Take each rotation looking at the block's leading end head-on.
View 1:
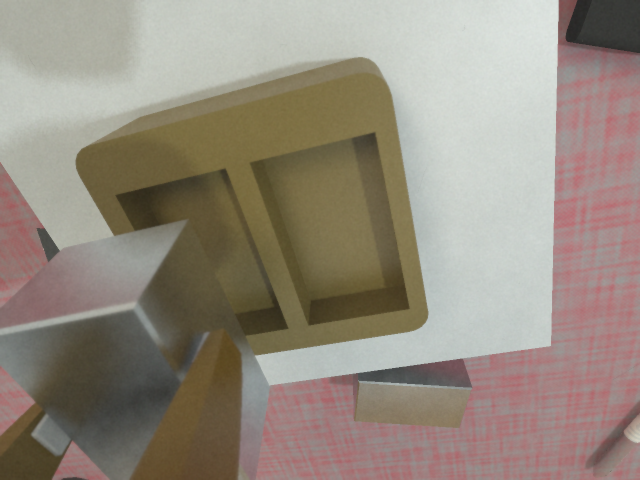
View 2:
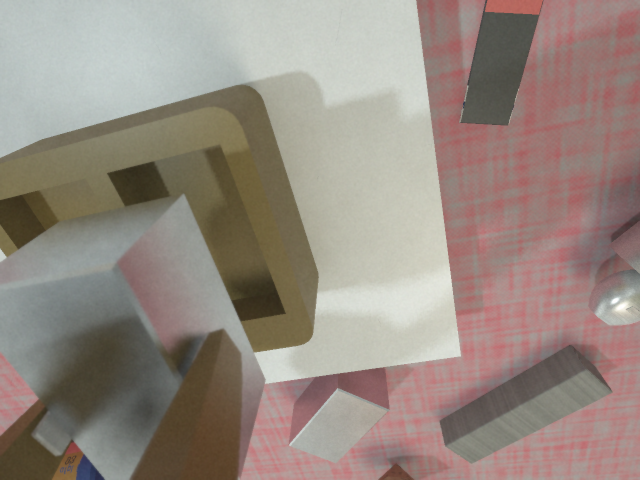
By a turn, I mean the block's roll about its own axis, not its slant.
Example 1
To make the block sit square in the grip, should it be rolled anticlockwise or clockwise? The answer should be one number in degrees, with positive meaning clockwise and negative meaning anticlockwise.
8
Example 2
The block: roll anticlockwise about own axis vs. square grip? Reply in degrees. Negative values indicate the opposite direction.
8
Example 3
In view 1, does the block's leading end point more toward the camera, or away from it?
away
